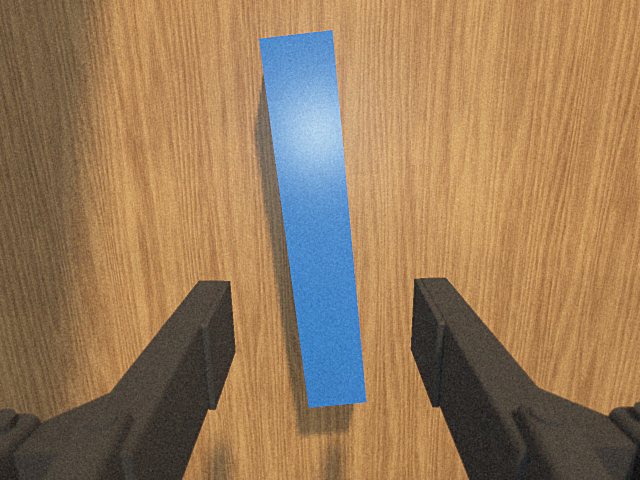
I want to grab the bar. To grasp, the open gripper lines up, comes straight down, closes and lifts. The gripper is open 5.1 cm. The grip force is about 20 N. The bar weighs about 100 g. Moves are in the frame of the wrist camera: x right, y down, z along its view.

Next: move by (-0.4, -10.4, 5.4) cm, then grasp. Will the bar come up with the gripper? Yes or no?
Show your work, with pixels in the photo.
Open fingertips: (250, 38) and (375, 36)
Their height above the table: 0.7 cm
Way in: clear.
The fingers overlap it by 1.9 cm from their tips.
Width at the pads: 2.7 cm
Once gripped, the pads press on it head-on.
Weight: about 100 g
Center of mass: (319, 233), 7.8 cm horizontally from the middle of where it's gripped
The pads can hold that.
Answer: Yes

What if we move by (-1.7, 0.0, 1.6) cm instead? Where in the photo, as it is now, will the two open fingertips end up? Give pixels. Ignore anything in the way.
(191, 308) and (350, 306)

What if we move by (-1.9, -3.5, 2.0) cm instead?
(187, 201) and (341, 199)
